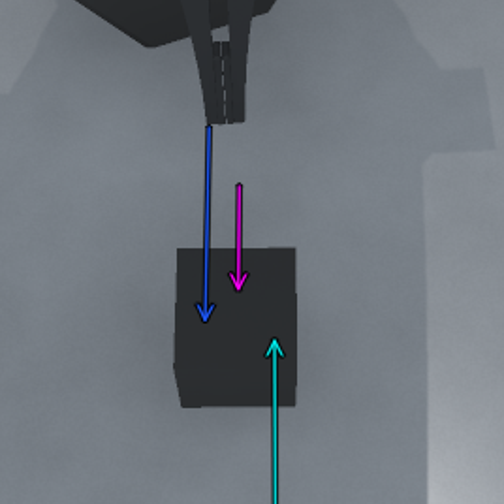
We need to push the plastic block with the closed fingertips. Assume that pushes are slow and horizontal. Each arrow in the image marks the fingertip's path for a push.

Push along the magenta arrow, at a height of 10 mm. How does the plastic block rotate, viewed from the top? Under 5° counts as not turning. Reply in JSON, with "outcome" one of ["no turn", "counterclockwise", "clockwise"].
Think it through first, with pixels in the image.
The push goes from (239, 185) to (238, 289).
In the image, it goes mostly down.
The center of mass is at (237, 329). Projected to the push's height, it's at (237, 334).
The push's line passes through the center of mass.
Pushing down, through the center of mass, slides it with almost no turn.
Answer: {"outcome": "no turn"}
